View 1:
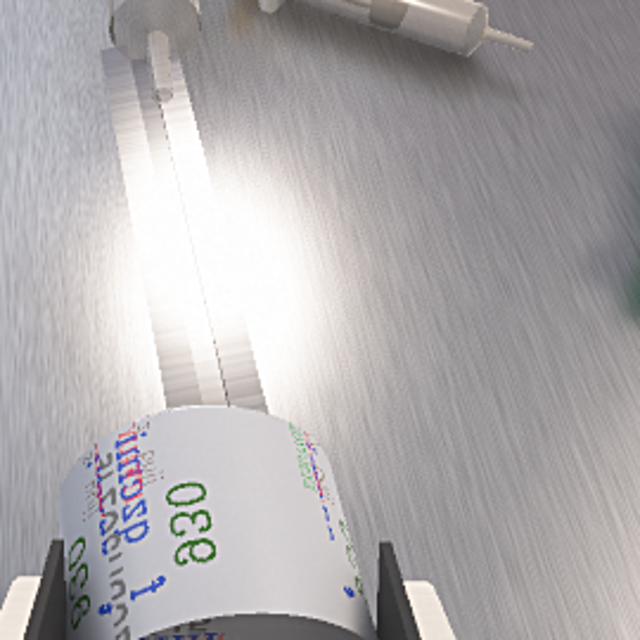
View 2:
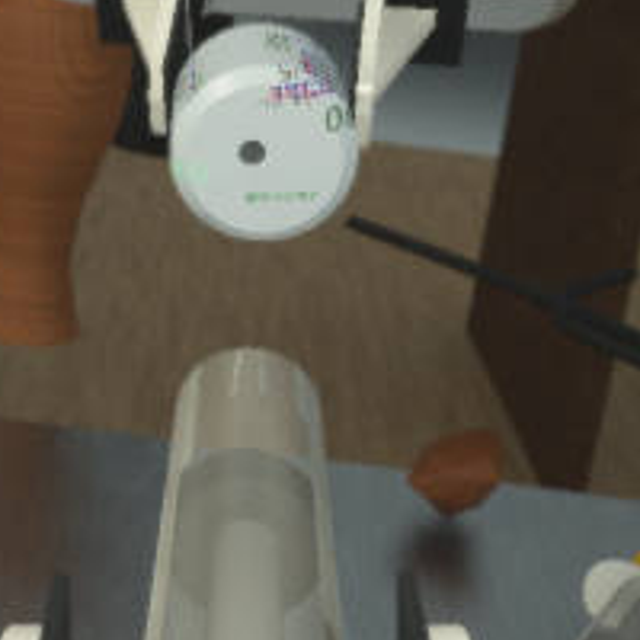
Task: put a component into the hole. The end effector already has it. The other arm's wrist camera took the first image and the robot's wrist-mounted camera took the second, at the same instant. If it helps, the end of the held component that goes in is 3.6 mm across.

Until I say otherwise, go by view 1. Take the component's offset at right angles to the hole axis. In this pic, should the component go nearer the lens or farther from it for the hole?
Farther

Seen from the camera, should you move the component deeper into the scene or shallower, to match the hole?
Deeper

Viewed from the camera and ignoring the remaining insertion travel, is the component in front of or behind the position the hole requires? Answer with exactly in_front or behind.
in_front

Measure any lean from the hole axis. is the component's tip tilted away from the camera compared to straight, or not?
yes

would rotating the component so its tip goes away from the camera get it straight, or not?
no

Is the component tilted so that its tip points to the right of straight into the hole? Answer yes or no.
no

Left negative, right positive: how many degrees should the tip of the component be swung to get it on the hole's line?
3°

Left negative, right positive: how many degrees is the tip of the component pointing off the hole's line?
-3°

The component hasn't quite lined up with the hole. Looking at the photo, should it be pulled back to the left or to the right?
It should be pulled back to the left.

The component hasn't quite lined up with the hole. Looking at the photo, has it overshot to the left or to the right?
It has overshot to the right.
